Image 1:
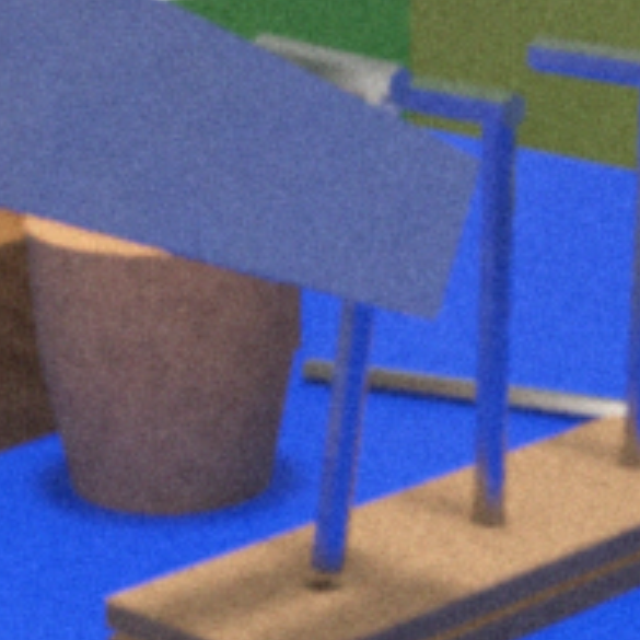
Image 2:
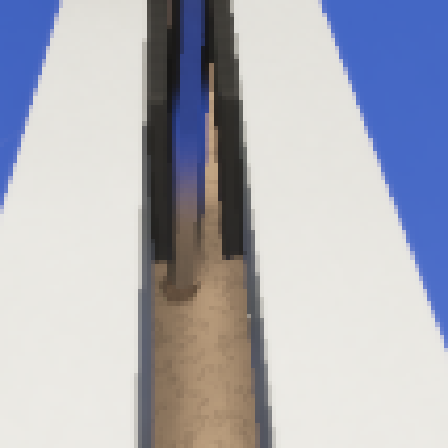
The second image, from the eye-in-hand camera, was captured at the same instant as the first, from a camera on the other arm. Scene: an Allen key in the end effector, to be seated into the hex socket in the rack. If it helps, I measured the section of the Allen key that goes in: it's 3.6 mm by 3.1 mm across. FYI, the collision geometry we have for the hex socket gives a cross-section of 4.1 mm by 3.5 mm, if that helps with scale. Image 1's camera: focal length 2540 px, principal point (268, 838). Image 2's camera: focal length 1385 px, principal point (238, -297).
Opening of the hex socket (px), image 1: (322, 584)
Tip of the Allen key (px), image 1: (327, 570)
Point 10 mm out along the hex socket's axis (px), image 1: (322, 490)
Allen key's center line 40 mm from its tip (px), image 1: (376, 163)
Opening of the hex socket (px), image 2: (179, 284)
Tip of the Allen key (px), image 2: (184, 275)
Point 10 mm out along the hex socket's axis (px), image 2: (177, 237)
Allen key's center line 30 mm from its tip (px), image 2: (189, 79)
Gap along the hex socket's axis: 1.7 mm
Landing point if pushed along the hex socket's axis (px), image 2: (184, 282)
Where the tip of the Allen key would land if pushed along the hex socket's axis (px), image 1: (327, 585)

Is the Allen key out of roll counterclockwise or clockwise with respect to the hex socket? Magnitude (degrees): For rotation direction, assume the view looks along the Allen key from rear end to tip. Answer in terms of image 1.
Can't tell exactly from this view: somewhere between 19.0° clockwise and 11.0° counterclockwise. A closer look or another angle would help.

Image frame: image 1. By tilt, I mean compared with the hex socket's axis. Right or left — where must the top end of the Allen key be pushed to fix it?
It must be pushed to the left.

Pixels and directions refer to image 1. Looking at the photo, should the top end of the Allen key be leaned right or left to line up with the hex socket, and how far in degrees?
Left, 6.7°

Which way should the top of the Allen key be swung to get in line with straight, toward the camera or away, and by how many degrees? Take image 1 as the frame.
Toward the camera, 3.3°

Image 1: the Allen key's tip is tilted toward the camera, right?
yes

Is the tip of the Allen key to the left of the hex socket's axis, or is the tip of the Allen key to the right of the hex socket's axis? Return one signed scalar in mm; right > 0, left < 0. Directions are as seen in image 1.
0.5

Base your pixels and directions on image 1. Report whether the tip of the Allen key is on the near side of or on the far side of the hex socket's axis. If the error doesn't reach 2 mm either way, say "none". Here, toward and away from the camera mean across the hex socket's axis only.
none

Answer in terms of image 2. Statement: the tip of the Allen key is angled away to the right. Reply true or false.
false
